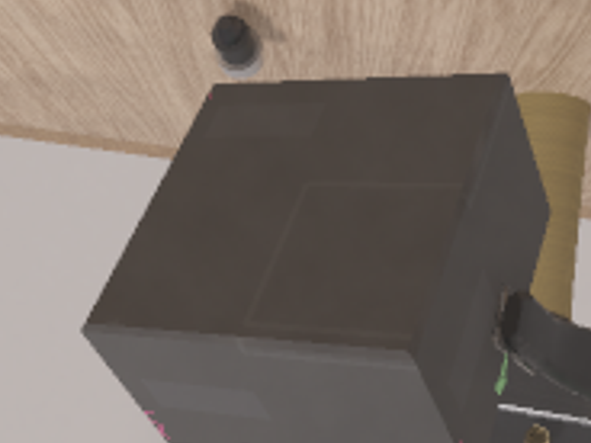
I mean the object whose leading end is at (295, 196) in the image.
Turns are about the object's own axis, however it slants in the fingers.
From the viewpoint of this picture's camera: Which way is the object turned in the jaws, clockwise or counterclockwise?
counterclockwise
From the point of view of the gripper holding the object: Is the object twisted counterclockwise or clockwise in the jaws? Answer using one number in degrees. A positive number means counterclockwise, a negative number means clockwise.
-2
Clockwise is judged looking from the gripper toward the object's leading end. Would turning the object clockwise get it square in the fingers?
no
